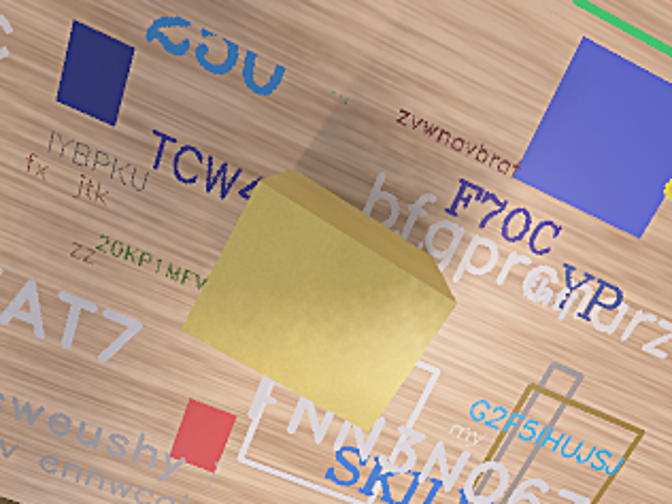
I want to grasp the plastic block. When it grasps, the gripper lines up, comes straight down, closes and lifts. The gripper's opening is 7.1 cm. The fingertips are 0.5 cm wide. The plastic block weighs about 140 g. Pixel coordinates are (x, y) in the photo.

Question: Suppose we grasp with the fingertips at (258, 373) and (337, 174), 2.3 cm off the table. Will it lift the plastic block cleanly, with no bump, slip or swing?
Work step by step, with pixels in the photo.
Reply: Way in: clear.
The fingers overlap it by 4.1 cm from their tips.
Width at the pads: 4.3 cm
Once gripped, the pads press on it about 5° from head-on.
Weight: about 140 g
Center of mass: (327, 287), 1.0 cm horizontally from the middle of where it's gripped
The pads can hold that.
Answer: Yes.
